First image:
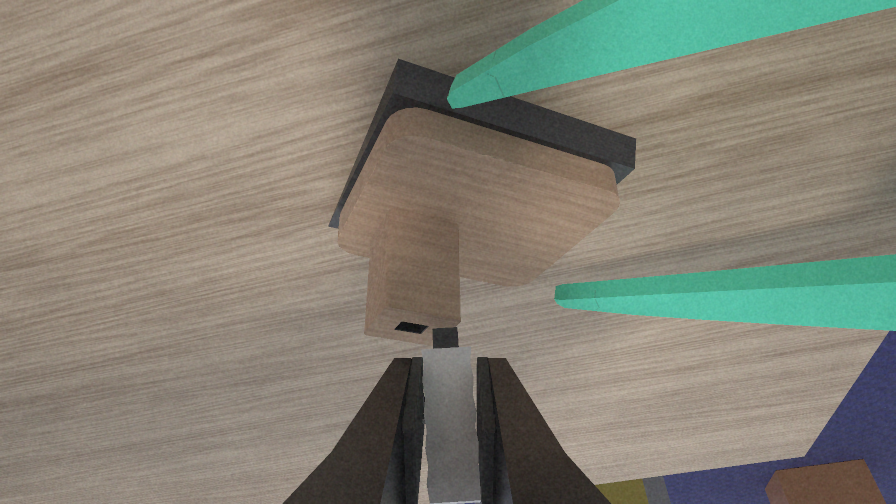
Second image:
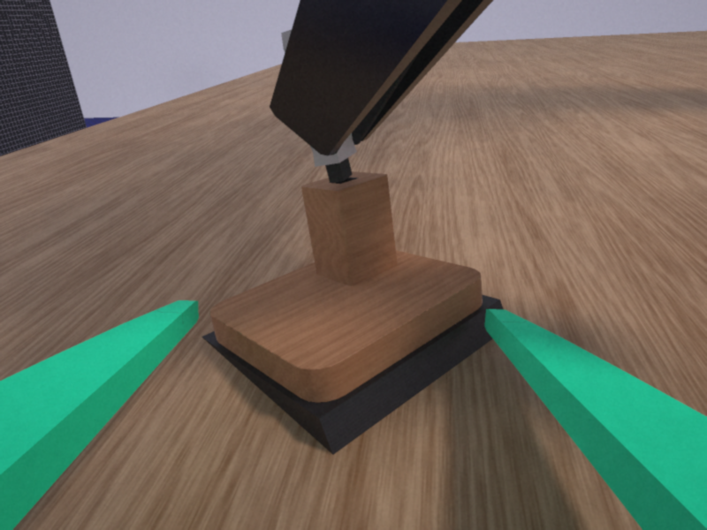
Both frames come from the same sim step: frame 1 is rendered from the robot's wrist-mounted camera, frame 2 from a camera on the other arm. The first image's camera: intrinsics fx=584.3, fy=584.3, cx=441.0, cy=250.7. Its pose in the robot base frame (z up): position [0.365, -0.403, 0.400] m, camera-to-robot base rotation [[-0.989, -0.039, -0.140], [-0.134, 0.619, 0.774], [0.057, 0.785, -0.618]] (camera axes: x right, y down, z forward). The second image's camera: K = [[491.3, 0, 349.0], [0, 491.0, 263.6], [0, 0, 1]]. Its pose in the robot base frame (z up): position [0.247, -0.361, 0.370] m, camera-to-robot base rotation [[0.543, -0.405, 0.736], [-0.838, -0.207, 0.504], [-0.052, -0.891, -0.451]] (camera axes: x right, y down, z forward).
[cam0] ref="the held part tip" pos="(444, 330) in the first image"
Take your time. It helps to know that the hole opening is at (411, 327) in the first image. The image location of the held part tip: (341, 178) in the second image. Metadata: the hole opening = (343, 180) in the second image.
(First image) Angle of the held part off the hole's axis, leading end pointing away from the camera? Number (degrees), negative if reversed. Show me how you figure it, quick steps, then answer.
If it were straight, the held part would be seen about 66° from end-on
It's seen about 71° from end-on
Its back end leans 71 - 66 = 5° further from the camera, so its leading end points nearer to the camera
Answer: -5

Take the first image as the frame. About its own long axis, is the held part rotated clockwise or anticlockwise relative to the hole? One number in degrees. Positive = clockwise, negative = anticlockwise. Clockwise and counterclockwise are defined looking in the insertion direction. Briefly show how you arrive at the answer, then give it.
Across its leading end, its midline runs from (432, 331) to (457, 329)
Matched to the hole, that would run from (433, 329) to (456, 331)
So it's rolled about 25° anticlockwise
Answer: -25

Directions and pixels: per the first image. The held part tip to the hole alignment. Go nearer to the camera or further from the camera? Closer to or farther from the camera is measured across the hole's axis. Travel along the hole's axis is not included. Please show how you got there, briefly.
The first image: leading end at (444, 330), hole at (411, 327)
The second image: leading end at (341, 178), hole at (343, 180)
Let g be the gap along the axis, d the offset away from the first image's camera, and s the offset to the right in the first image
s ≈ 7.5 mm
In the first image it looks 0.4 mm out along the axis: 0.92 g + 0.4 d - 0.01 s = 0.4
In the second image it looks -0.6 mm across the axis (right is positive): -0.87 d - 0.49 s = -0.6
Solving: g = 2.1 mm, d = -3.5 mm
Answer: further

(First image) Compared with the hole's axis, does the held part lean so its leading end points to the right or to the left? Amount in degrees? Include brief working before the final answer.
Leading end at (444, 330)
30 mm back along its center line: (453, 475)
If it were straight, that would be at (446, 473)
The difference has a component of 8.2 px to the right
At about 5.1 px/mm, that's 8.2 / 5.1 = 1.6 mm
Its back end leans asin(1.6 / 30) = 3° that way, so its leading end points to the left
Answer: left, 3 degrees
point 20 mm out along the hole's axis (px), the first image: (409, 415)
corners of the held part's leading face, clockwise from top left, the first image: (432, 328), (457, 326), (457, 332), (432, 334)
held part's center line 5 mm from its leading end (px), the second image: (336, 159)
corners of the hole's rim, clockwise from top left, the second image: (329, 182), (347, 177), (358, 178), (340, 183)
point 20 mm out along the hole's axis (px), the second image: (332, 102)
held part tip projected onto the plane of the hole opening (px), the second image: (342, 187)
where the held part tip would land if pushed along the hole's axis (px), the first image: (444, 321)
